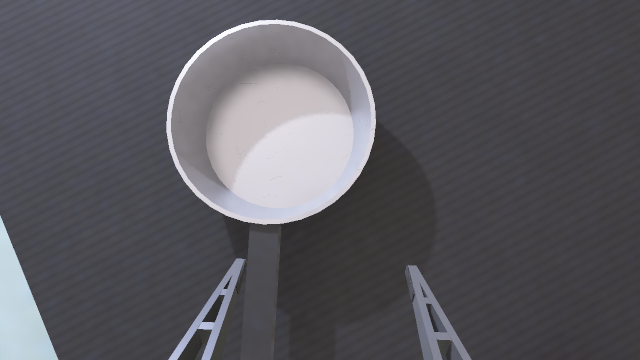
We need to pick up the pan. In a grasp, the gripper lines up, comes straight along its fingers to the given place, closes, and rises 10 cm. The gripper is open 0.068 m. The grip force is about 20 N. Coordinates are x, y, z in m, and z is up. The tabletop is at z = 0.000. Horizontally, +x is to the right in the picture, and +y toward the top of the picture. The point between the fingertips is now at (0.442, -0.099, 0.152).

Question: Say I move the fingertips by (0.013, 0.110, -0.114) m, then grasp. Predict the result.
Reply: It swings in the fingers, since they grip too far from its center of mass.
